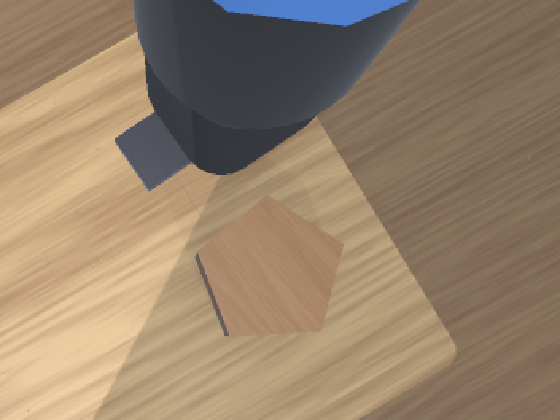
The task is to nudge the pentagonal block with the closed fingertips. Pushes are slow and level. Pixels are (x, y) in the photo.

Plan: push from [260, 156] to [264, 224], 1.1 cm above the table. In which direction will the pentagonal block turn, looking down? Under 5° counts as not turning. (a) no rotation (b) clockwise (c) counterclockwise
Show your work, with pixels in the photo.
In the photo, it goes mostly down.
The center of mass is at [267, 273].
The push's line passes through the center of mass.
Pushing down, through the center of mass, slides it with almost no turn.
Answer: a
